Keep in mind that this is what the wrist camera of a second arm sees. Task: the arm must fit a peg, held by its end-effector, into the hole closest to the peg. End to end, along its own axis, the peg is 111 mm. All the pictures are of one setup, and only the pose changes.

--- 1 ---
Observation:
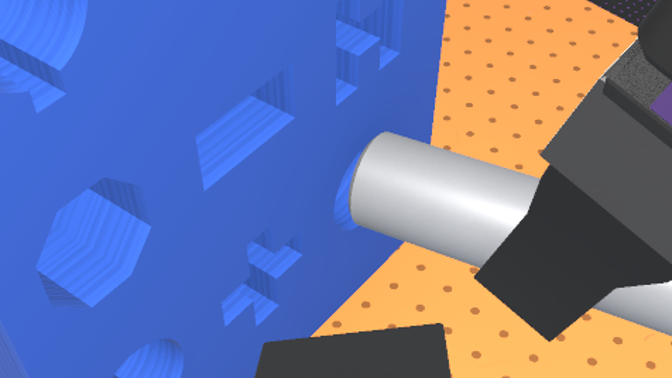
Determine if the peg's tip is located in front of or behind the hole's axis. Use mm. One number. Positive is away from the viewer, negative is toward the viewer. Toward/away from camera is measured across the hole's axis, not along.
-3.4

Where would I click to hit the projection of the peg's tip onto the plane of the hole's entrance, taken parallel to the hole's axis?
(363,174)

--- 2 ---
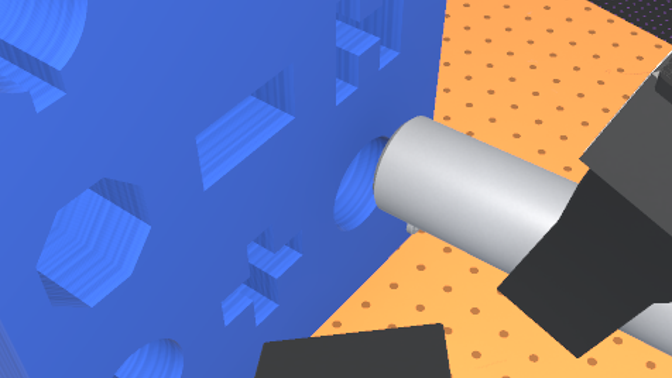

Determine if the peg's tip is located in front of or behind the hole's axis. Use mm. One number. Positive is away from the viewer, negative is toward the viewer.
-8.9

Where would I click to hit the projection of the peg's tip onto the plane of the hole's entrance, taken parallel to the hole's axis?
(366,145)

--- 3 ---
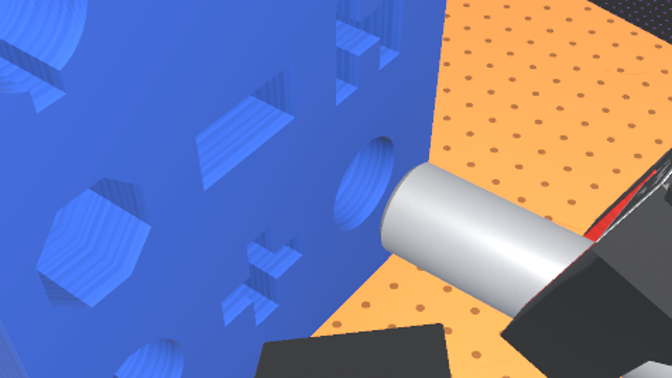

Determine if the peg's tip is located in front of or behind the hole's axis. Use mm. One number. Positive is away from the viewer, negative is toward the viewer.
0.0

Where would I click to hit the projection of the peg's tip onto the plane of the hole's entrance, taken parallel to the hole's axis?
(364,184)

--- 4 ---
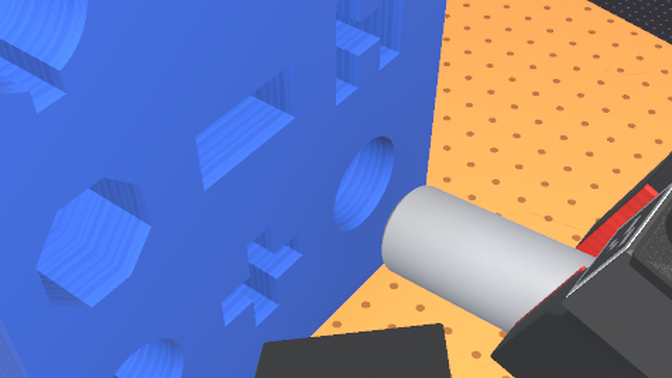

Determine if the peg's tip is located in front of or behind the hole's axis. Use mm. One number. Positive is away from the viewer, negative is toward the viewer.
5.8

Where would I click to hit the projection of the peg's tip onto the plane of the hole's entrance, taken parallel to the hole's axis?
(365,204)

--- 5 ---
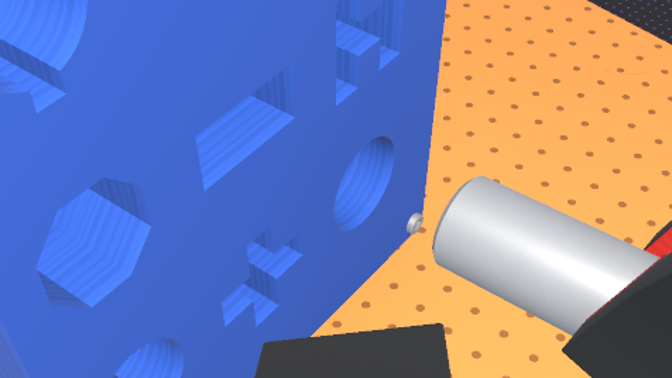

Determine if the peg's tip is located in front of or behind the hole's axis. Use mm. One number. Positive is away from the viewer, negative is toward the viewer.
1.4

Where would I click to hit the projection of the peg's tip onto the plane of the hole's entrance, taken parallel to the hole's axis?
(371,176)

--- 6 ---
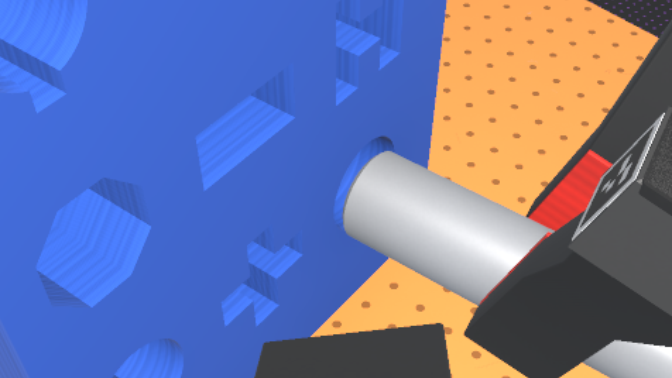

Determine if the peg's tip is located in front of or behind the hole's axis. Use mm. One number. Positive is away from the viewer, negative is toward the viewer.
3.0

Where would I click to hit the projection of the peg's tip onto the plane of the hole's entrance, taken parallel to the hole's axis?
(366,192)

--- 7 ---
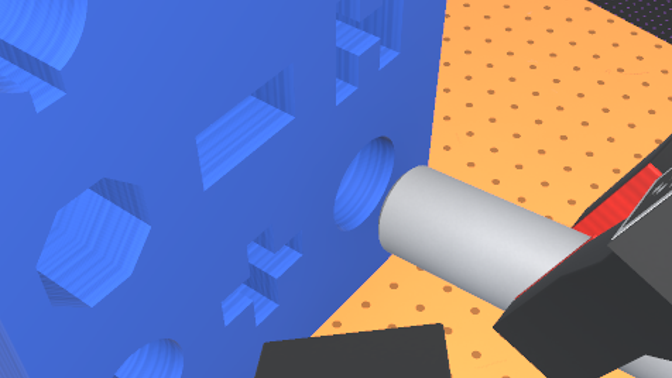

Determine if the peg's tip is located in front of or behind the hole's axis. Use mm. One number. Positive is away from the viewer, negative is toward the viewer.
7.5

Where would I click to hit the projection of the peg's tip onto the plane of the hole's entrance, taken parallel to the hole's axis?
(374,192)

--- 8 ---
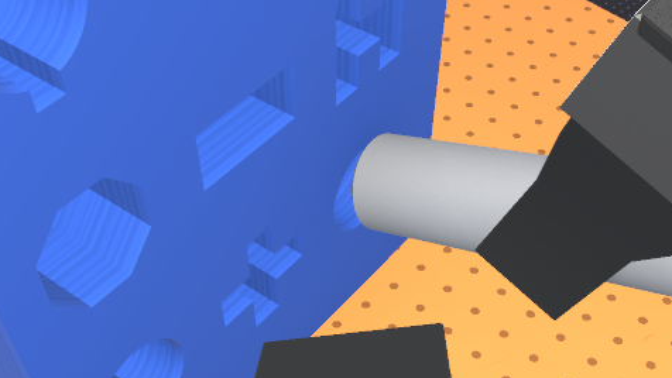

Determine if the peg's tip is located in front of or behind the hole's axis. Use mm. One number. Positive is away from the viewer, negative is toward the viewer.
-2.6

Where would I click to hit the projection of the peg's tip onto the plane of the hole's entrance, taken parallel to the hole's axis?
(364,174)
